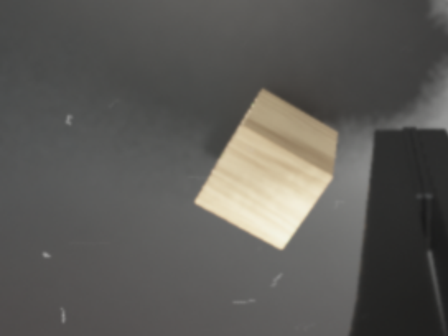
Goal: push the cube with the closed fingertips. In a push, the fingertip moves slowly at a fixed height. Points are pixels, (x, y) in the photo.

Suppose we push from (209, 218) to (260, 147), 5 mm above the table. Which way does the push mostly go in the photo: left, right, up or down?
up

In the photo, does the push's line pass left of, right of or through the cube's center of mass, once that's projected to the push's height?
Left of it

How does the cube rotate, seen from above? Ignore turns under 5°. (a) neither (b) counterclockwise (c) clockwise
c
